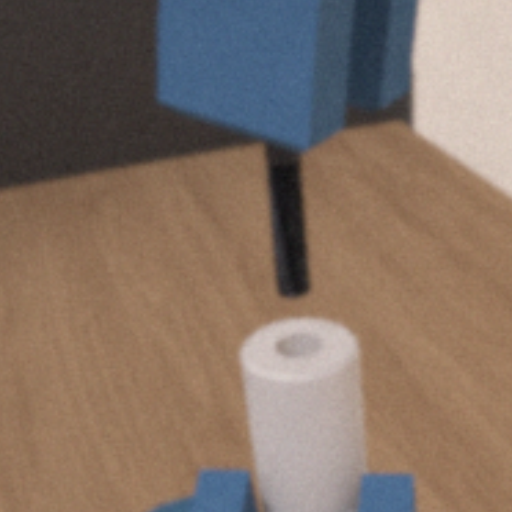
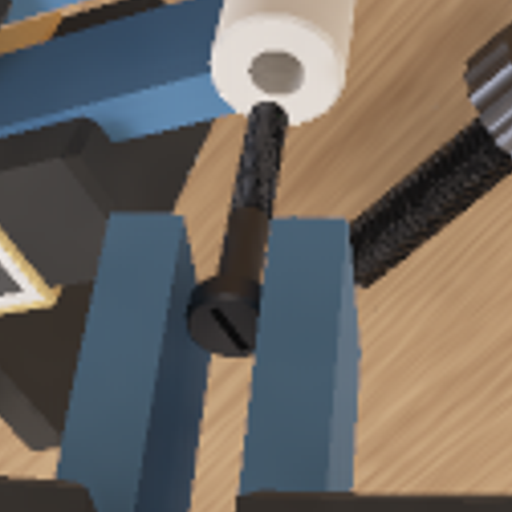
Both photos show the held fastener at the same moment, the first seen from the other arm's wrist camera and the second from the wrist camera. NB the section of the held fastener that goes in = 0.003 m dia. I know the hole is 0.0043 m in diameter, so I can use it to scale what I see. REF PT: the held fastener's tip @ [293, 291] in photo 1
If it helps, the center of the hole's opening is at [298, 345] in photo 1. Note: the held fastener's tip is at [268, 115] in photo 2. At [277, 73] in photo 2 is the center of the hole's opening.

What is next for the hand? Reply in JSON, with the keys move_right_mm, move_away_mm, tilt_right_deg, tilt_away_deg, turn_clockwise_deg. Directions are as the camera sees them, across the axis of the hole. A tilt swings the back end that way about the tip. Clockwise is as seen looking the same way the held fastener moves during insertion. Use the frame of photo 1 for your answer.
{"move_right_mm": 0.0, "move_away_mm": 0.0, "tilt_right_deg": 0, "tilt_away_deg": 0, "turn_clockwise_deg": 0}

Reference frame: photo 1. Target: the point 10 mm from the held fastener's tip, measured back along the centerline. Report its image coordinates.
[284, 181]

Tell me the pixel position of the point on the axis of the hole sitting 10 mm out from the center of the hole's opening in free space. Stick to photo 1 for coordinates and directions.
[289, 241]

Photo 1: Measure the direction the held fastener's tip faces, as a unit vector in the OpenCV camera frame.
[0.00, 0.91, 0.42]

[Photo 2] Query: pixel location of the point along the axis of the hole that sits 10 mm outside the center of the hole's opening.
[261, 155]

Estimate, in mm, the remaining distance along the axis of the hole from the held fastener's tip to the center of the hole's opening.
5 mm

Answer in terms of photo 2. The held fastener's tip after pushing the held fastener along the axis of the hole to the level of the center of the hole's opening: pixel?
[277, 73]

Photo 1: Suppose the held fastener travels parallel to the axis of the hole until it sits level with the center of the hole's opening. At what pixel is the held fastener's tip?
[298, 345]
